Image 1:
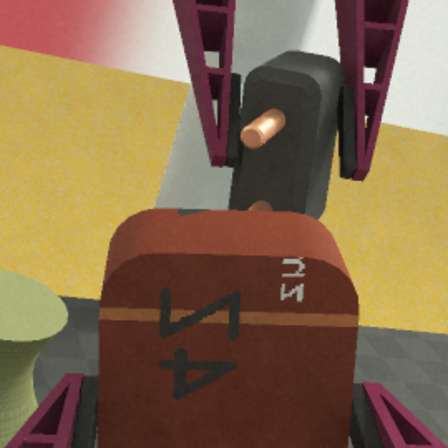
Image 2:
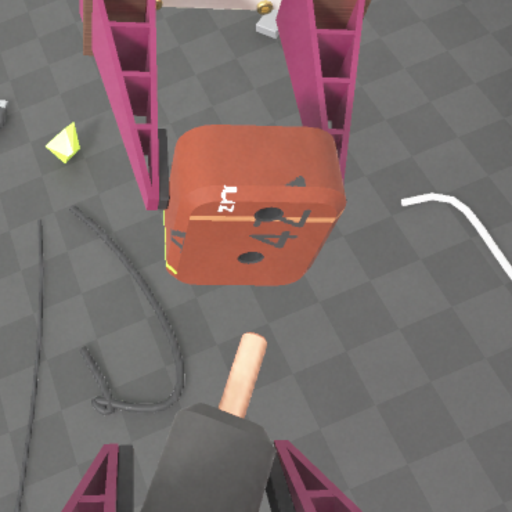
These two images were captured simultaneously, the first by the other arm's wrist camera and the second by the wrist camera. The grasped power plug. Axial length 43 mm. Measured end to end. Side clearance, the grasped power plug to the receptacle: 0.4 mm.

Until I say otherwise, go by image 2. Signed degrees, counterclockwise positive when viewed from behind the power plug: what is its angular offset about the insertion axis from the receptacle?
+4
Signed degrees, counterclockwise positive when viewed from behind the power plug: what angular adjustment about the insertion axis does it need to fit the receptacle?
-4
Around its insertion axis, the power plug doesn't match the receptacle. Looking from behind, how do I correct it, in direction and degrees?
Clockwise by 4°
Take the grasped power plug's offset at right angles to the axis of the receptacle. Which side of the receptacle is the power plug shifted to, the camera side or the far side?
The camera side, 9.4 mm.
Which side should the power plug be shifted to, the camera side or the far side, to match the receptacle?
The far side, 9.4 mm.
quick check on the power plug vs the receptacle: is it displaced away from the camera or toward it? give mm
toward the camera, 9.4 mm
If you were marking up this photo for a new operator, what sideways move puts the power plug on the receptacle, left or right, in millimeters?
Right, 4.4 mm
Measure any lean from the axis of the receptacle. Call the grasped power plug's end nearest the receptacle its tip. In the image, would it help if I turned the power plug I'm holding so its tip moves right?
No
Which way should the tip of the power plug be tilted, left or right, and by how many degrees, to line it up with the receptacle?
Left, 22 degrees
